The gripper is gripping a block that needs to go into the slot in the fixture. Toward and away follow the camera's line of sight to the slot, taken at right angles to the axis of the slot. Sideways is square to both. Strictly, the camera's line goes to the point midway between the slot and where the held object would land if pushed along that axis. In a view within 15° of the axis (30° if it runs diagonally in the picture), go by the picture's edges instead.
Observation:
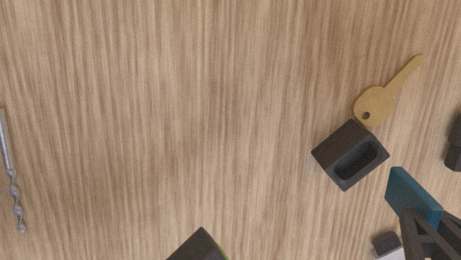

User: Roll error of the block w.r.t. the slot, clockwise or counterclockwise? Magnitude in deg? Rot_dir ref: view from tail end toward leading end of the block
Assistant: counterclockwise, 47°

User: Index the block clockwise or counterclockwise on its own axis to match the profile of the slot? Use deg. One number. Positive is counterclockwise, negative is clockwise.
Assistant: -47

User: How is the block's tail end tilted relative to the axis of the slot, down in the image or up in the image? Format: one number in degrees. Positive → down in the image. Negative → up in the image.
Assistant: 5

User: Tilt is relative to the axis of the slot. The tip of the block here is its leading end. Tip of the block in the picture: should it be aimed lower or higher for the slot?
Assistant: lower

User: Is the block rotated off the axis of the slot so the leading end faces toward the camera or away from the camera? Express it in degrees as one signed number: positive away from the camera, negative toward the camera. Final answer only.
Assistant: 1

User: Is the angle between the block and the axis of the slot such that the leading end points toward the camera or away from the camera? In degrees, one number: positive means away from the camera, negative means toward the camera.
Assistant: 1

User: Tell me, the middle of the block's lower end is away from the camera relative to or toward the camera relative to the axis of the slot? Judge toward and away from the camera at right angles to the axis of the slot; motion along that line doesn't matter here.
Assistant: away

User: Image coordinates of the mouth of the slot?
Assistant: (357, 163)

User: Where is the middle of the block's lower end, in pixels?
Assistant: (392, 182)

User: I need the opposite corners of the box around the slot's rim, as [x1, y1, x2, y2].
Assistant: [335, 144, 379, 181]

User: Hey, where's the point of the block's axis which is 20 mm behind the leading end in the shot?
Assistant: (420, 214)

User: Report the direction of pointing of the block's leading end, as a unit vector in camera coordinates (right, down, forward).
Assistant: [0.00, -0.38, 0.92]

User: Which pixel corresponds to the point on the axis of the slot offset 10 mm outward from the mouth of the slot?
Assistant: (368, 174)

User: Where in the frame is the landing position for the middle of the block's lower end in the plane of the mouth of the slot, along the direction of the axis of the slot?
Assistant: (372, 164)

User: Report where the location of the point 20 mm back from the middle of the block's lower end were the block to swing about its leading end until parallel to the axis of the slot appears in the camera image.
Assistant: (425, 211)
